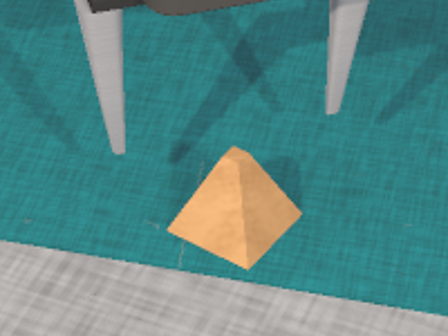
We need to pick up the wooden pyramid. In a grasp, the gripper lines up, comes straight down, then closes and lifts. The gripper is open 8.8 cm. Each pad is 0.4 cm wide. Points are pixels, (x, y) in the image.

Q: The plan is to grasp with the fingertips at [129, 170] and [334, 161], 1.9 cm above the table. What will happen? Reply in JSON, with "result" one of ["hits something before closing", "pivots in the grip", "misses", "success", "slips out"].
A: {"result": "slips out"}
